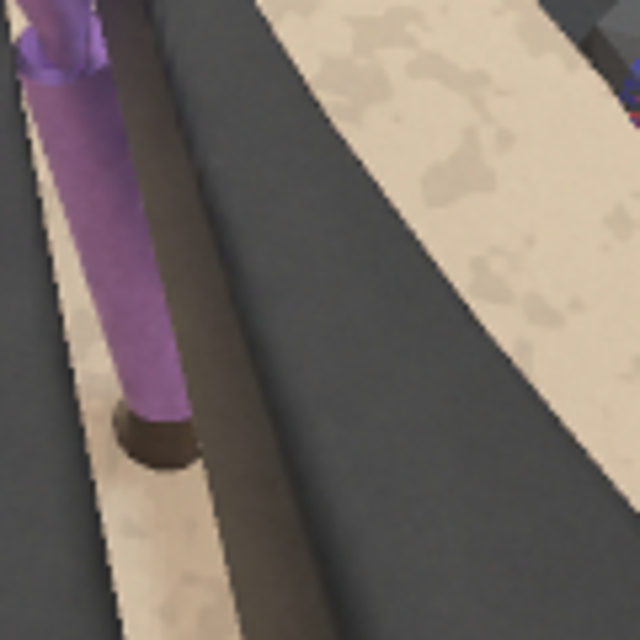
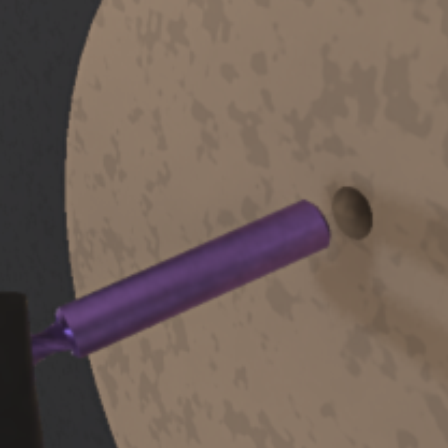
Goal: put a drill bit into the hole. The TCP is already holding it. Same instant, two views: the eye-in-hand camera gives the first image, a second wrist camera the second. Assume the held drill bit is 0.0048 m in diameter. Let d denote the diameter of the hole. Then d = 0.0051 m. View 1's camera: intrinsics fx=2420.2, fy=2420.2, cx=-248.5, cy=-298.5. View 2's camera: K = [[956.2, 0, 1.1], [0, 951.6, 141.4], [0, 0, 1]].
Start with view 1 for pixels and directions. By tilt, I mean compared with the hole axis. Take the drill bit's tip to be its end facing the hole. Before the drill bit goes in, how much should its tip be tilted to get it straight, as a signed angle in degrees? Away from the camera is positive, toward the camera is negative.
+4°
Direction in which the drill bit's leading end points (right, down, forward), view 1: [0.29, 0.79, 0.55]
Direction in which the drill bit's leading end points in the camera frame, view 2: [0.92, -0.39, 0.10]
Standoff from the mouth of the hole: 3.9 mm
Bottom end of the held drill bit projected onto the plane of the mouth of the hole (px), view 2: (351, 212)
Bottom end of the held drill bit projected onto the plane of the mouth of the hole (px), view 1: (161, 425)

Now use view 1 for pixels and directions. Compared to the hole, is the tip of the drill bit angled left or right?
Right.

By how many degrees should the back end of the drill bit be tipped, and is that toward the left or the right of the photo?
20°, toward the right.
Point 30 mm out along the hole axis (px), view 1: (248, 93)
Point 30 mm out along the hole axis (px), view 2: (66, 292)
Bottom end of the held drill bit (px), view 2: (318, 221)
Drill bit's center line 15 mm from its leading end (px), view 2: (169, 288)
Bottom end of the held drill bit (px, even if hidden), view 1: (170, 389)
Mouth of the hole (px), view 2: (351, 213)
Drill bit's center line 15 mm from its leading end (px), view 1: (109, 190)
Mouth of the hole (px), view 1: (160, 426)
